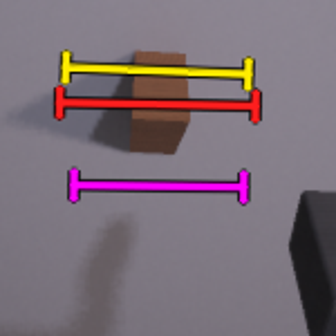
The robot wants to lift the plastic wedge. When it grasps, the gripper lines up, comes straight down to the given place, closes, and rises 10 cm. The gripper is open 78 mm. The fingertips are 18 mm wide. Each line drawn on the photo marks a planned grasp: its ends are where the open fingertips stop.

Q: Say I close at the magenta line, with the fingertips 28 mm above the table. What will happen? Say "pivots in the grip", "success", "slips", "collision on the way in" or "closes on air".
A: closes on air
